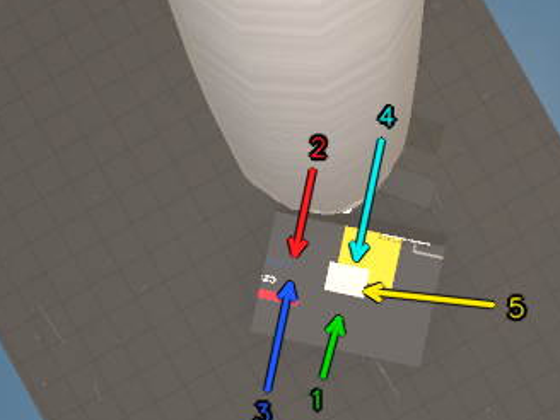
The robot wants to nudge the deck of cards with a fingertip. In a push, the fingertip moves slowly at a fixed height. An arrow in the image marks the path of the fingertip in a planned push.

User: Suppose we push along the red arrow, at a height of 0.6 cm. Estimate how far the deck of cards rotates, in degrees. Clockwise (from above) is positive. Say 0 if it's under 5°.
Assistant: -22
